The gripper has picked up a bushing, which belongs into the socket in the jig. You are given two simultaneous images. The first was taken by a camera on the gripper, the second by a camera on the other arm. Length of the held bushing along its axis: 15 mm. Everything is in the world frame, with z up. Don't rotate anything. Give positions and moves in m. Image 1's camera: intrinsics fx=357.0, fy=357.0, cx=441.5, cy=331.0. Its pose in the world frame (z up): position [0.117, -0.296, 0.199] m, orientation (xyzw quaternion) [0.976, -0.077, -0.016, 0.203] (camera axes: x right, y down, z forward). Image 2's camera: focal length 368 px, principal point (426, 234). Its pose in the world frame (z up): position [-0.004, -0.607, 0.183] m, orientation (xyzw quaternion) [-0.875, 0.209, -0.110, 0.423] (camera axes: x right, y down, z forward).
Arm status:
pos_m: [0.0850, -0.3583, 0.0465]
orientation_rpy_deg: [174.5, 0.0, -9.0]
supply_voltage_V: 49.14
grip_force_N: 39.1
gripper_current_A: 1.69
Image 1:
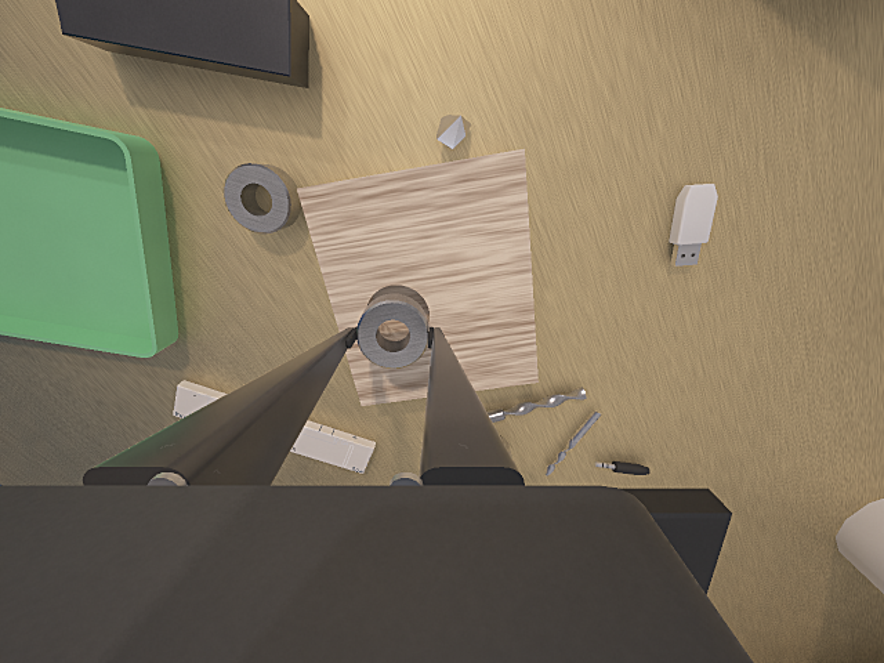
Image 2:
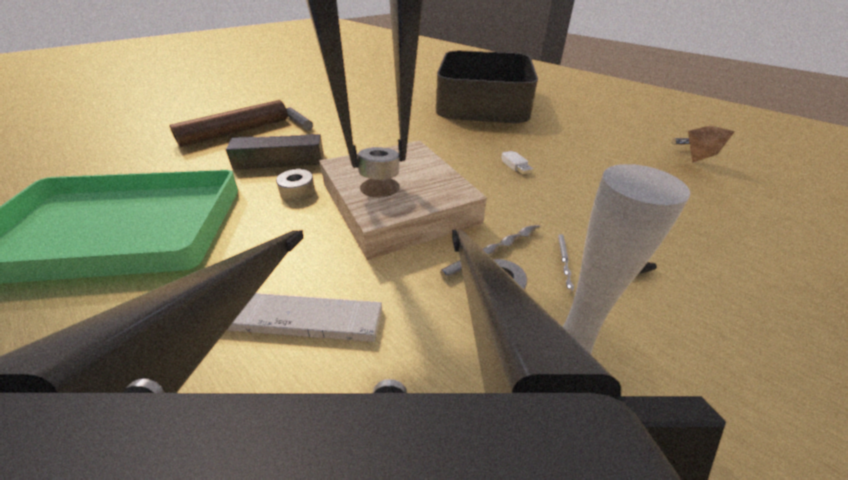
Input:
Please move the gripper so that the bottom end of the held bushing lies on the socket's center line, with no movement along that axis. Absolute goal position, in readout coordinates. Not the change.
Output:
[0.0851, -0.3582, 0.0465]
